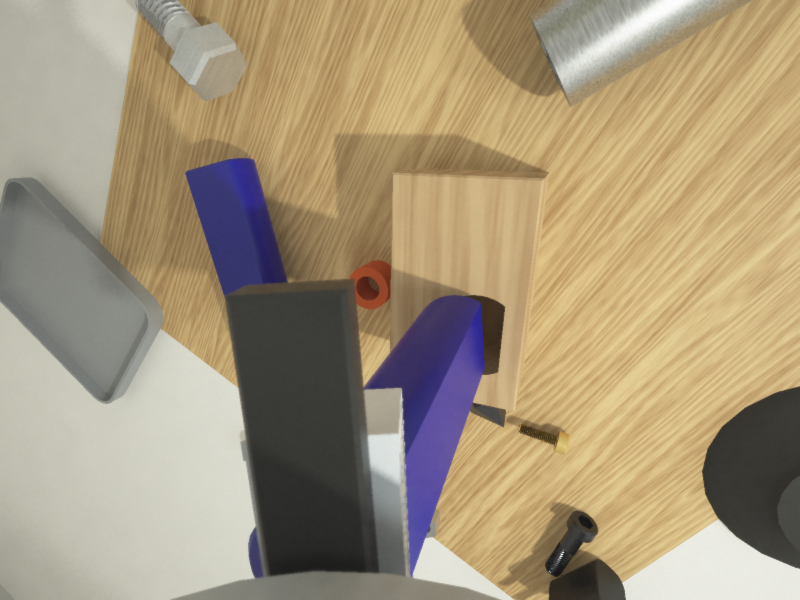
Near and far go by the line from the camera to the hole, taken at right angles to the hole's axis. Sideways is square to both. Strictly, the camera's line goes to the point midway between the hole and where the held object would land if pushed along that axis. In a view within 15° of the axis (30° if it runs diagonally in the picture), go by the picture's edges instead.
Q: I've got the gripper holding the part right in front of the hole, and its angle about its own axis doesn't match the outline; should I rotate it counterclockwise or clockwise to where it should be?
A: Rotate it 7° clockwise.

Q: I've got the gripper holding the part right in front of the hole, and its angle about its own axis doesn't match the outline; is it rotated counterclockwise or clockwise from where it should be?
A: It's rotated 7° counterclockwise from where it should be.

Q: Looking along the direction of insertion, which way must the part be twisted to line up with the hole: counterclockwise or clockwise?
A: clockwise

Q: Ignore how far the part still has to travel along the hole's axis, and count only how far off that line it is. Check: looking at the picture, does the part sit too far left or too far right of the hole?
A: Too far left

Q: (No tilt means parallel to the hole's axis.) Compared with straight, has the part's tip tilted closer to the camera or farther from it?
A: Closer to the camera.

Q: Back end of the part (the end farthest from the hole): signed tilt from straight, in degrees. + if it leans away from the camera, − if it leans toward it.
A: 3°
